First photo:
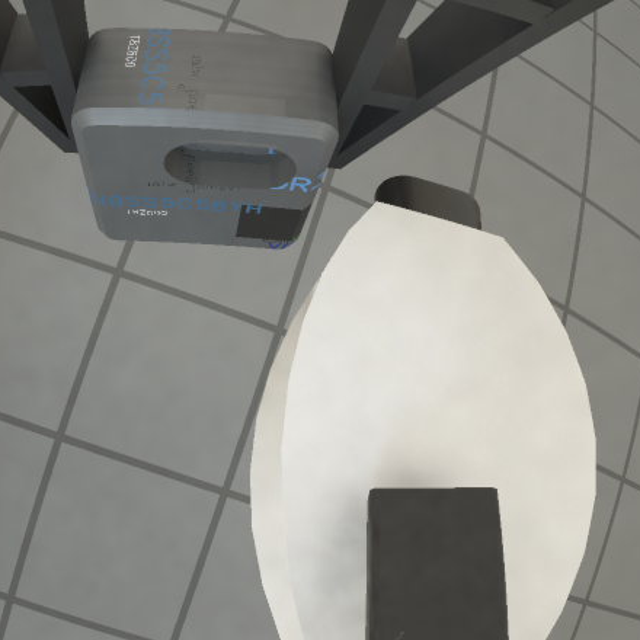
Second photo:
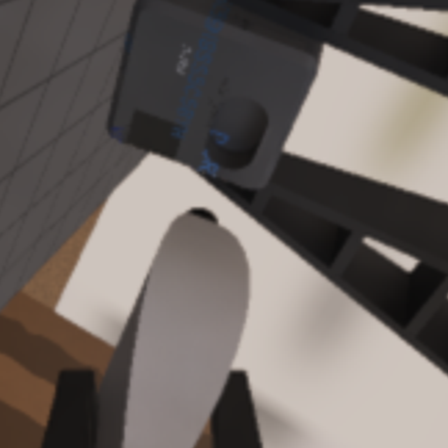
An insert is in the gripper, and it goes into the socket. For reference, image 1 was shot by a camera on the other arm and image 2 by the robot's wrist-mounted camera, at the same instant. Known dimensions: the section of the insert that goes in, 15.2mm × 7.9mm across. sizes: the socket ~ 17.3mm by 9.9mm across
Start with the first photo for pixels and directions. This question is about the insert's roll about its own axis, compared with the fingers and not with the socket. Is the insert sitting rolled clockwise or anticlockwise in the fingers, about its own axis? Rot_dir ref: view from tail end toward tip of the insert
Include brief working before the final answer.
Across its tip, its midline runs from [379, 185] to [473, 212]
Square in the fingers, that would run from [376, 194] to [478, 203]
So it's rolled about 18° clockwise
=> Clockwise
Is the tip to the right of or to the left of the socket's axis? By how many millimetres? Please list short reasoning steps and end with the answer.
Tip at [428, 198], socket at [230, 167]
Gap along the axis ≈ 1.0 mm
Pushed straight in, it lands at [427, 192]
Its miss has a component of 197.3 px to the right
Scale that way ≈ 7.54 px/mm
Offset = 197.3 / 7.54 = 26.2 mm
=> Right, 26.2 mm
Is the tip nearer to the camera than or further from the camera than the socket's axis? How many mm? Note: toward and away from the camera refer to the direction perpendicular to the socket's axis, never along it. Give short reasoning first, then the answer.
The first photo: tip at [428, 198], socket at [230, 167]
The second photo: tip at [195, 232], socket at [235, 134]
Let g be the gap along the axis, d the offset away from the first photo's camera, and s the offset to the right in the first photo
s ≈ 26.2 mm
In the first photo it looks 1.9 mm out along the axis: 0.82 g + 0.56 d - 0.11 s = 1.9
In the second photo it looks -1.9 mm across the axis (right is positive): -0.98 d + 0.2 s = -1.9
Solving: g = 0.9 mm, d = 7.3 mm
=> Further, 7.3 mm
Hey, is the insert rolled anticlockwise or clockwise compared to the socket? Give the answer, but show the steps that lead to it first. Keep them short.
Across its tip, its midline runs from [379, 185] to [473, 212]
Matched to the socket, that would run from [379, 187] to [474, 210]
So it's rolled about 3° clockwise
=> Clockwise
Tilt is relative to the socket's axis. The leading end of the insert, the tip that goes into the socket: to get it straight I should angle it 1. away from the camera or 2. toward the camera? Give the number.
2
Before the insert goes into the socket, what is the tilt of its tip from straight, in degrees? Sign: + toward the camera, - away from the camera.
-4°
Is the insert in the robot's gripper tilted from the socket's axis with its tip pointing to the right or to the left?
Right
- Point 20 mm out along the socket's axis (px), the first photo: [224, 307]
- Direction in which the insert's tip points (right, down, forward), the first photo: [0.13, -0.97, 0.21]
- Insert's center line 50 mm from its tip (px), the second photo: [150, 418]
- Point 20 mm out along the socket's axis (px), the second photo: [213, 203]
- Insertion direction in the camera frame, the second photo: [0.24, -0.72, 0.65]
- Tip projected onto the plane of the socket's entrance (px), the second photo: [196, 229]
